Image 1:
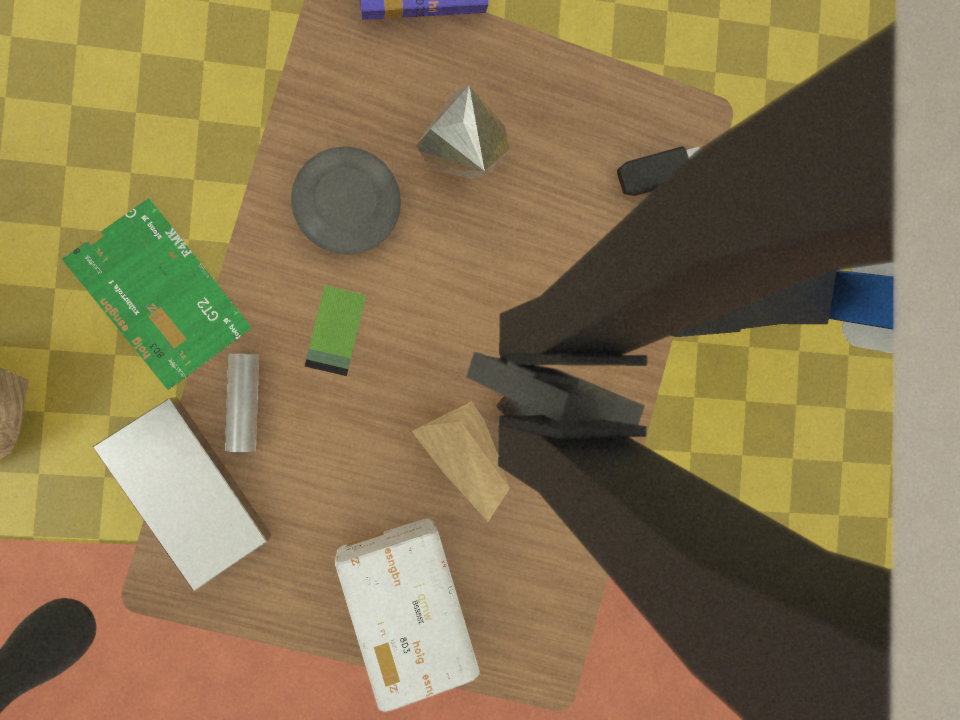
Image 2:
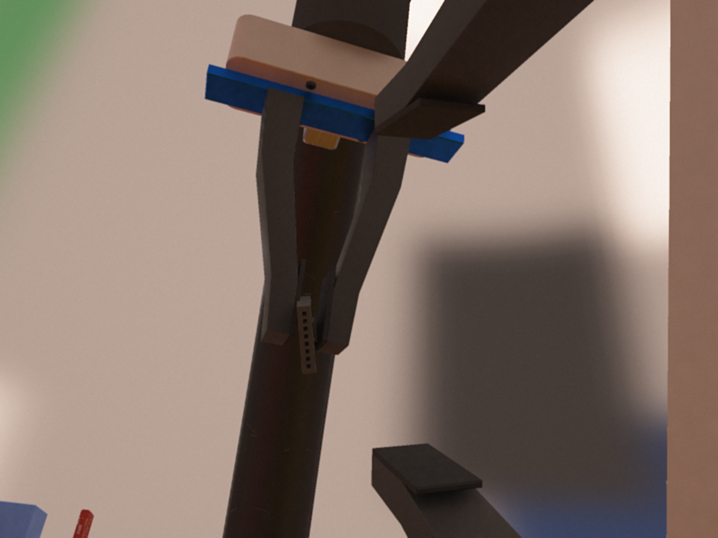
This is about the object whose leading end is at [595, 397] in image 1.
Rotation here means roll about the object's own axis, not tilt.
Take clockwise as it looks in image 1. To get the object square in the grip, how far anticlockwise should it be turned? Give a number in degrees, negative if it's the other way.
17
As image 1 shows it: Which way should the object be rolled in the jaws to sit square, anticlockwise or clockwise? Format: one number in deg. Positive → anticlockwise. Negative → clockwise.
17
